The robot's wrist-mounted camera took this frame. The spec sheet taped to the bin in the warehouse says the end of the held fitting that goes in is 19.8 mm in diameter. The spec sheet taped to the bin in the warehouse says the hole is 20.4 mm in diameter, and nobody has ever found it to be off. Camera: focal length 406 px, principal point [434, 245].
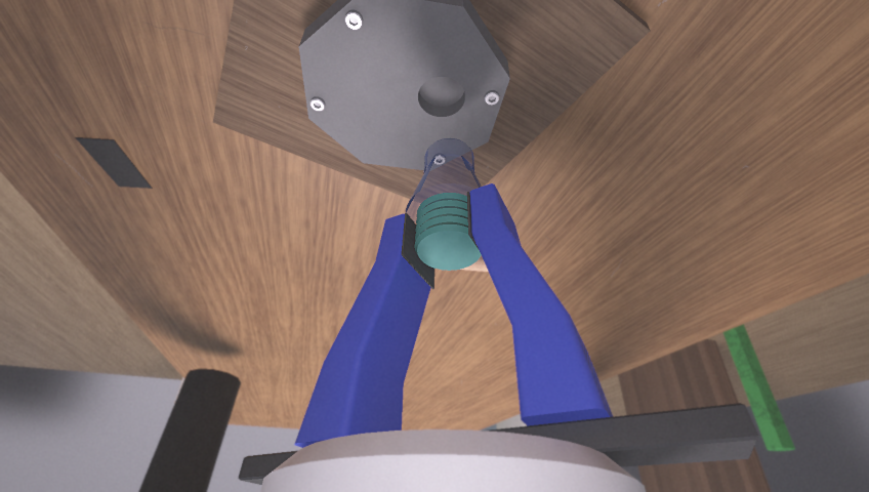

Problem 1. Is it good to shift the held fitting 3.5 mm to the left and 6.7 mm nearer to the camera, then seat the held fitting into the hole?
Not yet. Tilt the held fitting's rear end 6° further from the camera, pivoting on its tip. Then make that move, and push it straight in.
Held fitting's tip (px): [449, 157]
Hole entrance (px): [441, 97]
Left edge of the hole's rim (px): [417, 97]
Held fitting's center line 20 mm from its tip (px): [449, 191]
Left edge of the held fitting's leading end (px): [426, 157]
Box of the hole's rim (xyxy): [418, 76, 465, 116]
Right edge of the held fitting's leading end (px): [472, 157]
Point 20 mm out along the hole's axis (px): [440, 129]
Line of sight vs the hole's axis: 37°
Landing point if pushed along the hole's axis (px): [449, 110]
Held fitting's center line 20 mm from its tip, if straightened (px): [449, 195]
